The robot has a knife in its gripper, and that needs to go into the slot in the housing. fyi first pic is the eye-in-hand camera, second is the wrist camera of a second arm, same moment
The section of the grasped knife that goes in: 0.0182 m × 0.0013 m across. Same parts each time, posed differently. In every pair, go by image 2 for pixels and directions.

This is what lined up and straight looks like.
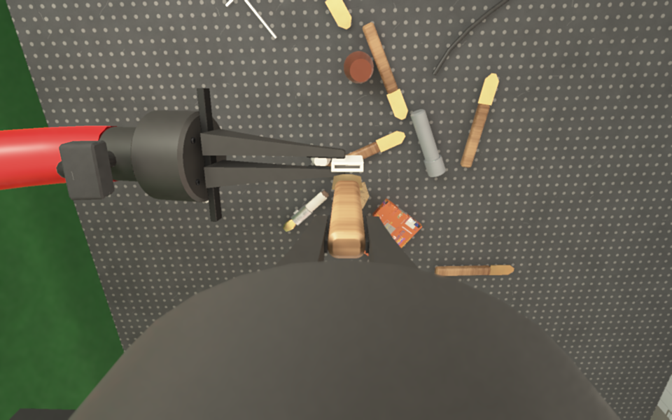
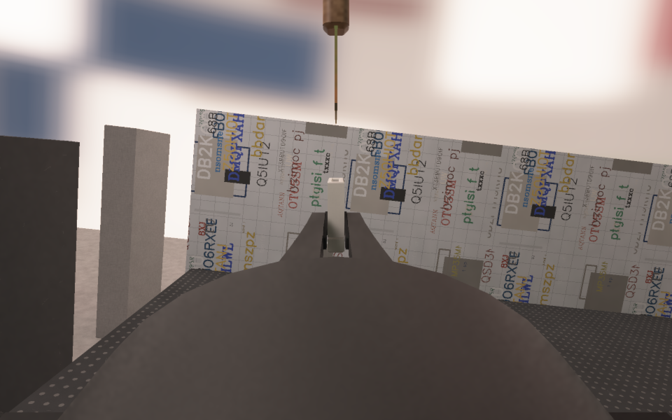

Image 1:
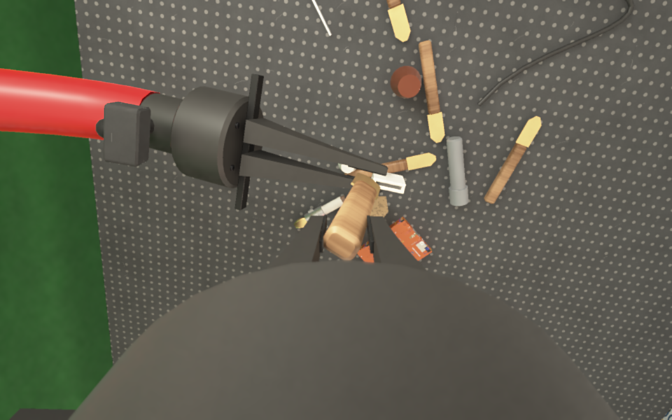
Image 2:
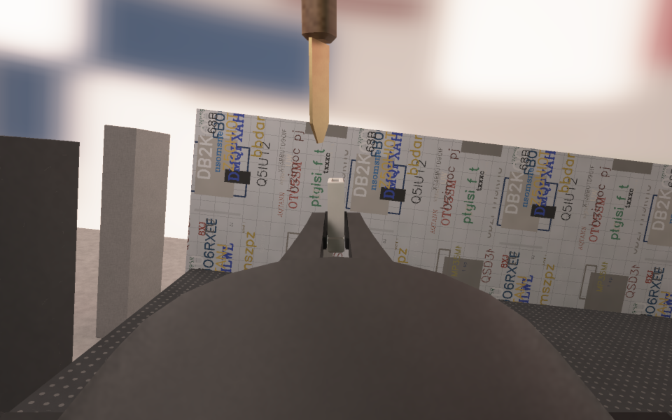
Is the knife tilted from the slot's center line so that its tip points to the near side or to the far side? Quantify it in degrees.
Far side, 5.1°
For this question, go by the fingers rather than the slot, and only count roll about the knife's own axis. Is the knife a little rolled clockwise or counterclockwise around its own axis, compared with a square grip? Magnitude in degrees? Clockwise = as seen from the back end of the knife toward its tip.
Clockwise, 30.7°
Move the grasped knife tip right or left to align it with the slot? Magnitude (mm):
Right, 6.8 mm
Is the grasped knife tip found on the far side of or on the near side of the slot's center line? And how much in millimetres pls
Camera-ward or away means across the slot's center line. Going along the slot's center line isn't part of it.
Near side, 15.5 mm
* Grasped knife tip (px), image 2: [320, 142]
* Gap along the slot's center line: 16.4 mm

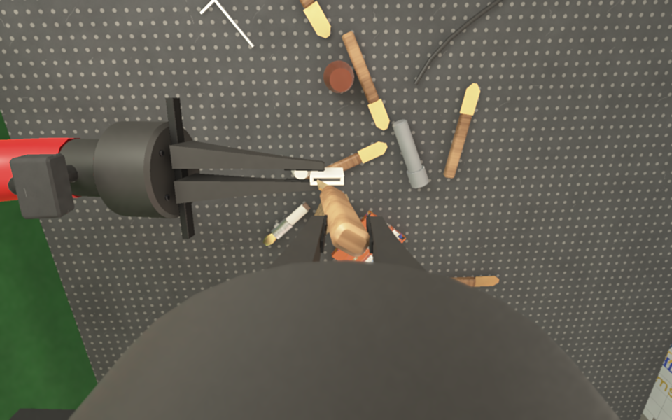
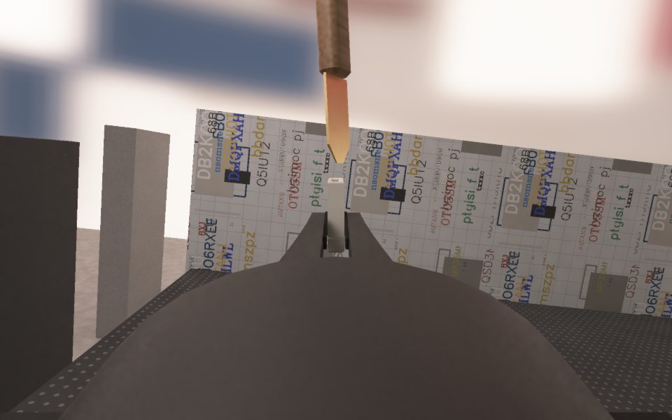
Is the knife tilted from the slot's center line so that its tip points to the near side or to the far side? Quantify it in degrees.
Near side, 4.7°
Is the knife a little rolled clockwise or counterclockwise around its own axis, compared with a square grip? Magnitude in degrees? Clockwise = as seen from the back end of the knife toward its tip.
Clockwise, 30.9°
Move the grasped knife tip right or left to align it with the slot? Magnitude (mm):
Left, 1.7 mm
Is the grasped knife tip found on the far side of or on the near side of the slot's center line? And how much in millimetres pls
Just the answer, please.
Far side, 0.5 mm
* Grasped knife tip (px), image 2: [339, 163]
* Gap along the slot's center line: 7.5 mm

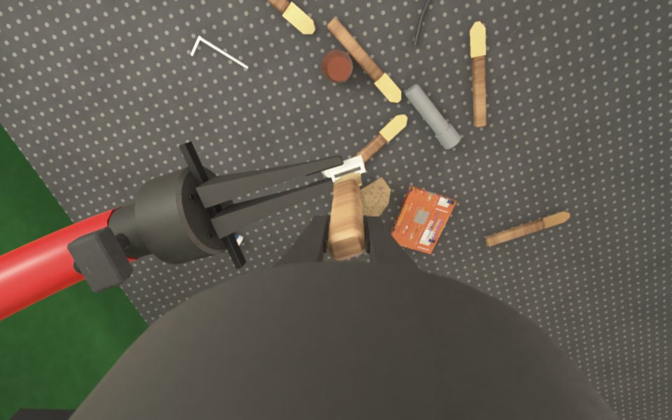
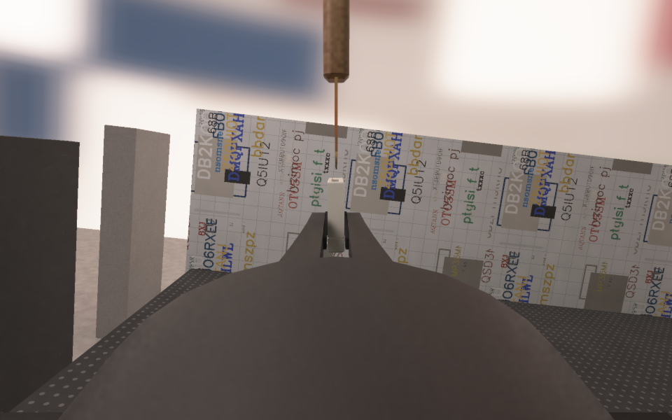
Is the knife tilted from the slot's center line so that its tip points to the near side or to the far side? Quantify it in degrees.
0.0°
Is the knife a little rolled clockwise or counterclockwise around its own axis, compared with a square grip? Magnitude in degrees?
Counterclockwise, 19.2°
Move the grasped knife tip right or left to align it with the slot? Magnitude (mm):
Left, 0.1 mm
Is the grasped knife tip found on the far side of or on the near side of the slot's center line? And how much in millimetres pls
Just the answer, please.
Near side, 0.4 mm
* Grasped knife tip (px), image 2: [336, 169]
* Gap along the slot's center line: 4.9 mm

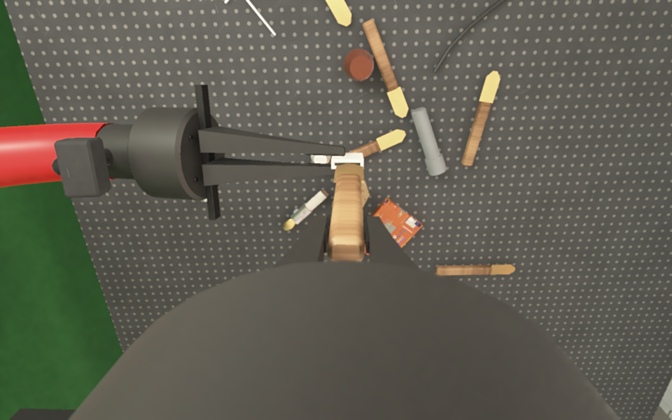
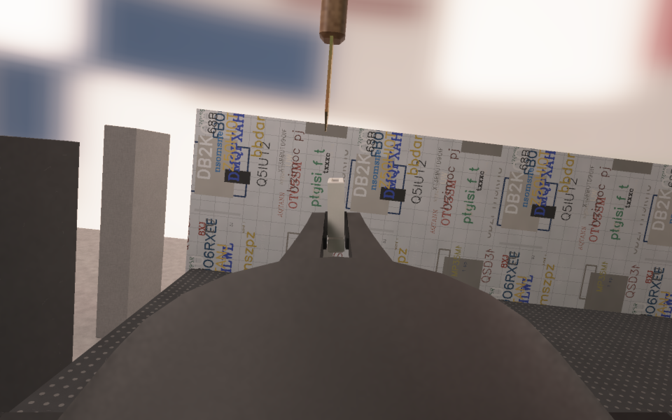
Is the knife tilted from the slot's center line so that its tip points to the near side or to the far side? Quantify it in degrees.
Far side, 0.9°
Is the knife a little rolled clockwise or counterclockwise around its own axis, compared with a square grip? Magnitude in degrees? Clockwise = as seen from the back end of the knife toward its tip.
0.0°
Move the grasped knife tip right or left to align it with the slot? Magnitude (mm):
Right, 4.7 mm
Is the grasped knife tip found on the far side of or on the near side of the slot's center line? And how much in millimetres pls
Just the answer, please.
Far side, 1.6 mm
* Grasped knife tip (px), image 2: [325, 131]
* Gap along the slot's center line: 21.7 mm
